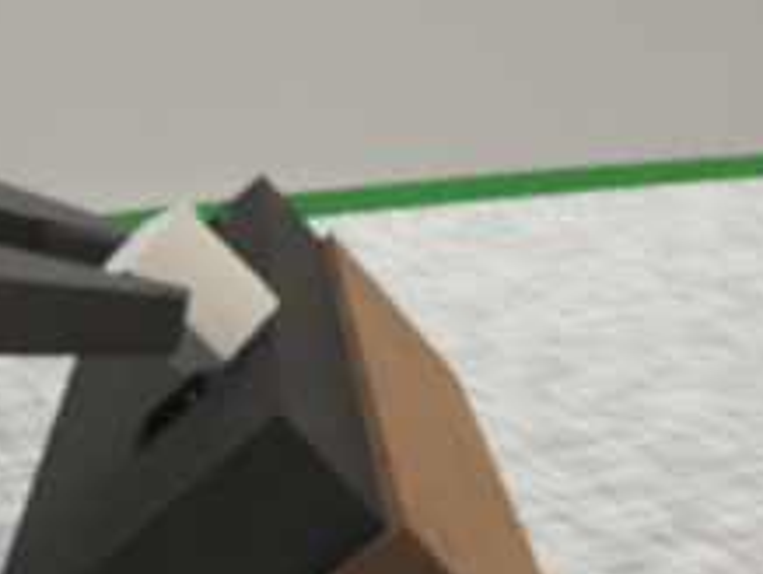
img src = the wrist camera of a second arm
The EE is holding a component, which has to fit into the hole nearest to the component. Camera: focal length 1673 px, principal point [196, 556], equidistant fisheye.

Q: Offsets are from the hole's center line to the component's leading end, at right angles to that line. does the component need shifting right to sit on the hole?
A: no
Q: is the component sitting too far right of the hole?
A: yes
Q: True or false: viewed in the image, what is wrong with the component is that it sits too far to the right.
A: True
